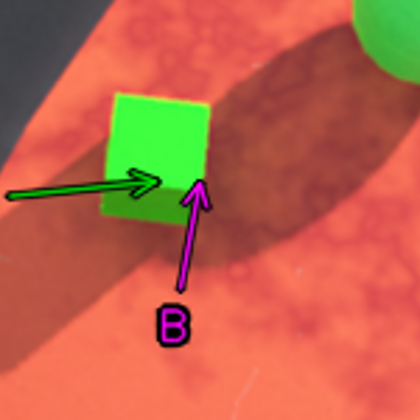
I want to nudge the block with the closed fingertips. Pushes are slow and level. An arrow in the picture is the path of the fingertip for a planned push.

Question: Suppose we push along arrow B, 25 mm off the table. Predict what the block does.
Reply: It slides, and turns counterclockwise by about 30° (seen from above).
